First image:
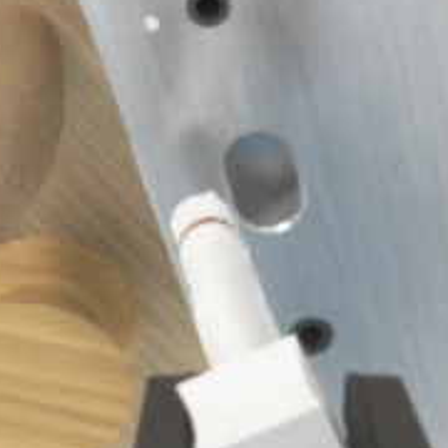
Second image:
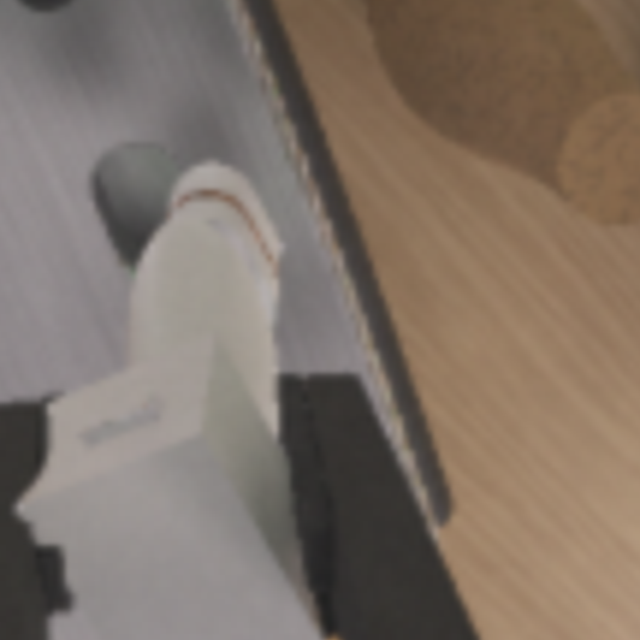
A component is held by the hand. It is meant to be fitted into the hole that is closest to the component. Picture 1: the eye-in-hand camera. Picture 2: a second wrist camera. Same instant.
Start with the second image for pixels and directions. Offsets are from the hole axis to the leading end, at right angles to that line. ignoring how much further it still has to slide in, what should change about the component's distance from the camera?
make it farther
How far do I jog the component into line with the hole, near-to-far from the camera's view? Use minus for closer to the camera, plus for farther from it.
+3 mm
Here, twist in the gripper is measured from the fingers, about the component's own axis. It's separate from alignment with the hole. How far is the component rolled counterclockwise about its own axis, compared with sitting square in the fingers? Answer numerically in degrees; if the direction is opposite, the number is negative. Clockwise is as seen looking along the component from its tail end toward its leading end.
23
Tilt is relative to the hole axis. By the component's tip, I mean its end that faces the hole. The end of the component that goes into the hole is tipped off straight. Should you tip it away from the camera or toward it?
away
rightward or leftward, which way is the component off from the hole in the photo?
rightward
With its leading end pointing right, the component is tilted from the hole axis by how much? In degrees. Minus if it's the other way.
7
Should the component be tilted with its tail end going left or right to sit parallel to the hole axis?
Right
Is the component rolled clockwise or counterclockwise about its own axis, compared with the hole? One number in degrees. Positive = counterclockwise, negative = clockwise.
7
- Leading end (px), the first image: [209, 235]
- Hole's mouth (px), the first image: [263, 182]
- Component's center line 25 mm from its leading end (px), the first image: [234, 316]
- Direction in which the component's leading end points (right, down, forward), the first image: [-0.14, -0.48, 0.86]
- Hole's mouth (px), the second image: [147, 212]
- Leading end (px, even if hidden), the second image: [227, 222]
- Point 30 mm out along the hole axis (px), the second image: [149, 314]
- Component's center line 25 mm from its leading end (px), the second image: [212, 323]
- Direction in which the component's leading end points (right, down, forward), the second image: [0.15, -0.57, 0.81]
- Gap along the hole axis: 13 mm
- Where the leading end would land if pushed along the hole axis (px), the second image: [221, 185]
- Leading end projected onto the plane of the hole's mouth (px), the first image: [206, 198]
